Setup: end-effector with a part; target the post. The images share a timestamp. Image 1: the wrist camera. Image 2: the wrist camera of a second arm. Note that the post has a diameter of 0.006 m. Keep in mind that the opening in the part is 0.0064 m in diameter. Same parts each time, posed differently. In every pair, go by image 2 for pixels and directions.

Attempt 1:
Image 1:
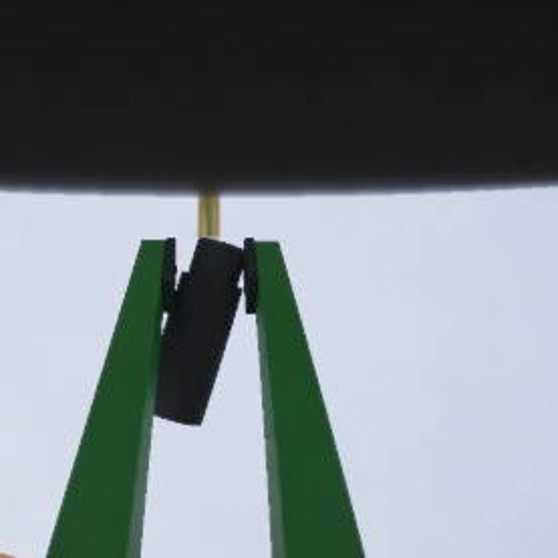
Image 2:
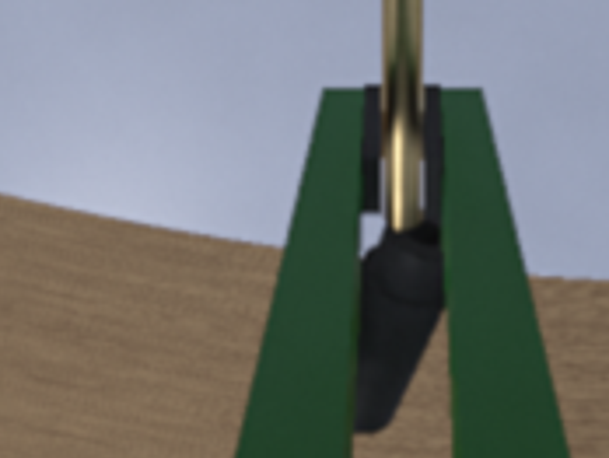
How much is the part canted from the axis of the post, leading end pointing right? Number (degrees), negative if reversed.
16

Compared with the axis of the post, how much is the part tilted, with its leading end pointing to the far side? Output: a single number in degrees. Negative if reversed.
-1

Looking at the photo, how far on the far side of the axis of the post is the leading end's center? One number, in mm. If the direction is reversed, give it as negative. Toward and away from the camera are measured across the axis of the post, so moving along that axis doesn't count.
-1.2
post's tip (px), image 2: [402, 217]
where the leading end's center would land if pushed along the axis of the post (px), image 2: [425, 221]

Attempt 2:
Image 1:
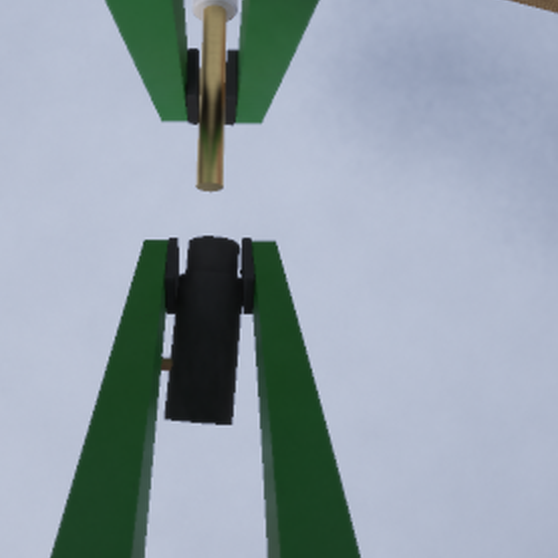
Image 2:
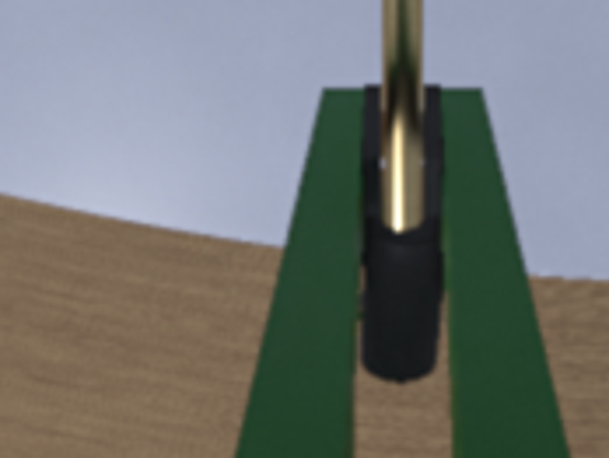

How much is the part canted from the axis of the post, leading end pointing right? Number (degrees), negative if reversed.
3

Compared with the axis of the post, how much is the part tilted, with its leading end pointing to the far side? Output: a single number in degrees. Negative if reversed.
3

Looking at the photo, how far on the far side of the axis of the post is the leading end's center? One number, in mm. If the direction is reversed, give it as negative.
20.4
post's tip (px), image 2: [402, 217]
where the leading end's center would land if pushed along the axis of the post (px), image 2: [410, 145]
